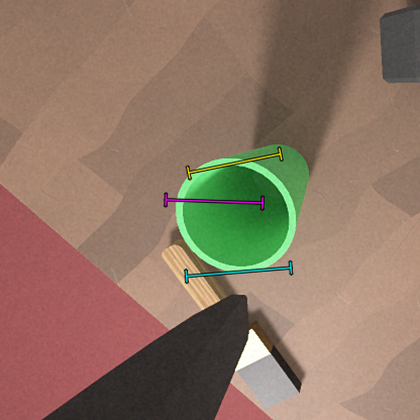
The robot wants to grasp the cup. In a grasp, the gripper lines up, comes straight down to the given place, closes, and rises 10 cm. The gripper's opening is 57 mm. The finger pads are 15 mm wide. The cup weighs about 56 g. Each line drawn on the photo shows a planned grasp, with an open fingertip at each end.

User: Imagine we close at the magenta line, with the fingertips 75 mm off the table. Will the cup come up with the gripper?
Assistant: Yes.
